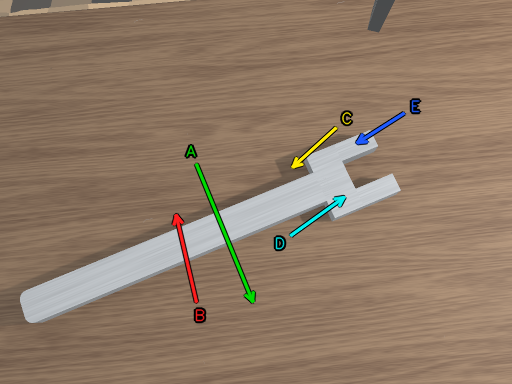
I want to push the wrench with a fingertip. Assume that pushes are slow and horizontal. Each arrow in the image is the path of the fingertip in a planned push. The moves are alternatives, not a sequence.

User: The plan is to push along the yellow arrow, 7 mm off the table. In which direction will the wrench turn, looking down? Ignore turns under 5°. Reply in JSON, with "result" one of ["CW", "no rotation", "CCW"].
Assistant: {"result": "no rotation"}

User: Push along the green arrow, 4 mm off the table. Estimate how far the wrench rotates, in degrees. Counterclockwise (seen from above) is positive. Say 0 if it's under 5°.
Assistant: 29
